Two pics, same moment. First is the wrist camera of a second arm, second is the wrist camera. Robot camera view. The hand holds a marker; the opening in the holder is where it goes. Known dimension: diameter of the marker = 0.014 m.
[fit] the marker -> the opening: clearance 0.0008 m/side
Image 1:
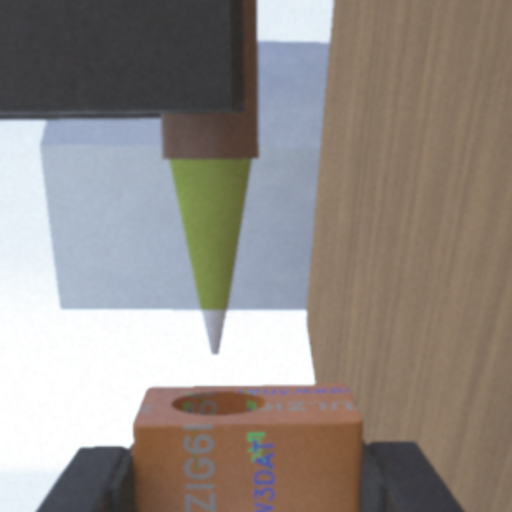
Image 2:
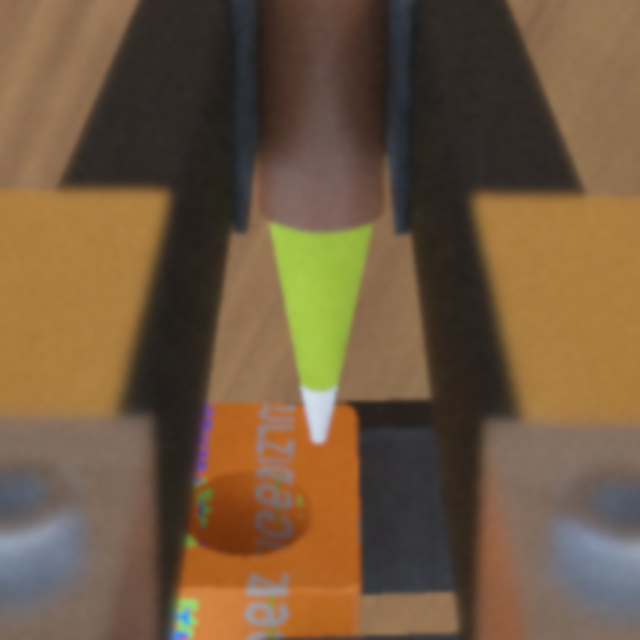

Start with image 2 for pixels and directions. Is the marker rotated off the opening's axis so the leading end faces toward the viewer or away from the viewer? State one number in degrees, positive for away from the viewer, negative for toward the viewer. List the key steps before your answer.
If it were straight, the marker would be seen about 56° from end-on
It's seen about 56° from end-on
Its back end leans 56 - 56 = 0°
Answer: 0
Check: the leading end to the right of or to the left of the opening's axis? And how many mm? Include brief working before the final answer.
Leading end at [318, 438], opening at [247, 511]
Gap along the axis ≈ 9.7 mm
Pushed straight in, it lands at [317, 513]
Its miss has a component of 70.5 px to the right
Scale that way ≈ 8.64 px/mm
Offset = 70.5 / 8.64 = 8.2 mm
Answer: Right, 8.2 mm
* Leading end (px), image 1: [215, 355]
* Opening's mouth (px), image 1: [218, 402]
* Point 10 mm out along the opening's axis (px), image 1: [217, 343]
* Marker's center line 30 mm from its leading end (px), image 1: [210, 151]
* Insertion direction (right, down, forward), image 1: [0.01, 0.96, 0.29]
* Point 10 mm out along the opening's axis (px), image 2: [247, 435]
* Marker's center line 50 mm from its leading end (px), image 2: [323, 21]
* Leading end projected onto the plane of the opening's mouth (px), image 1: [216, 416]
